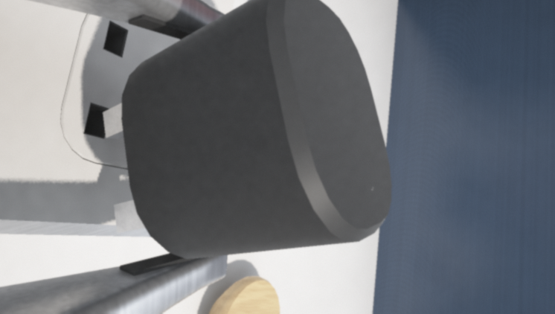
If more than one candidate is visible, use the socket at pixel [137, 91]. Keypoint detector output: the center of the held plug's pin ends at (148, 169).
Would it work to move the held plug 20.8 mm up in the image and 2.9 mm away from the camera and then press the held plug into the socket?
Not yet. Tilt the held plug's tail end 15° down in the image and 3° towards the camera, pivoting on its tip. Twist it 11° clockwise, as seen from its tail end. Then make that move, and slide it straight in.

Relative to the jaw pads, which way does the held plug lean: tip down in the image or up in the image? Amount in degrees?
15° down
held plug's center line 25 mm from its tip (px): (221, 146)
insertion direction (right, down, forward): [-0.79, -0.01, 0.61]
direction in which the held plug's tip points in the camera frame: [-0.80, 0.25, 0.55]
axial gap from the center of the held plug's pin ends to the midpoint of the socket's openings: 8.4 mm
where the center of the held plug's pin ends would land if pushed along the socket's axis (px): (129, 167)
